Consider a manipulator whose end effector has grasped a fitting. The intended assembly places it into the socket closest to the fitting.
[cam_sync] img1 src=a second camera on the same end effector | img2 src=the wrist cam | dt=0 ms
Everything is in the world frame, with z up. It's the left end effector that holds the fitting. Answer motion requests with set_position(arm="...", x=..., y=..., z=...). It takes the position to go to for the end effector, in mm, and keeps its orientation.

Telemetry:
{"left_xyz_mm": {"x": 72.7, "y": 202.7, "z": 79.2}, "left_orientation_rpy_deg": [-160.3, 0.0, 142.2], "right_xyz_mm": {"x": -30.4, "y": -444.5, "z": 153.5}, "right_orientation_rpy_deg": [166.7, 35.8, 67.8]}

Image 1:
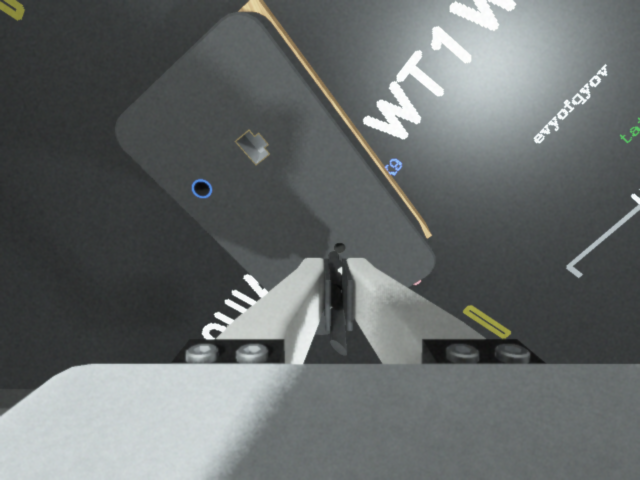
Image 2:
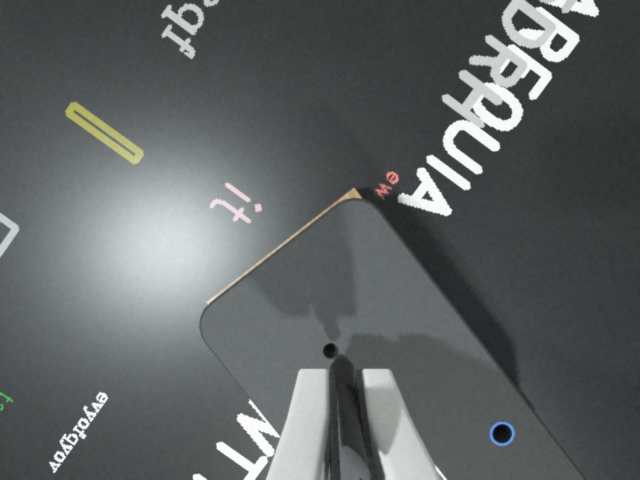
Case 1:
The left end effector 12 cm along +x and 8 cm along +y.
set_position(arm="left", x=192.7, y=282.7, z=79.2)
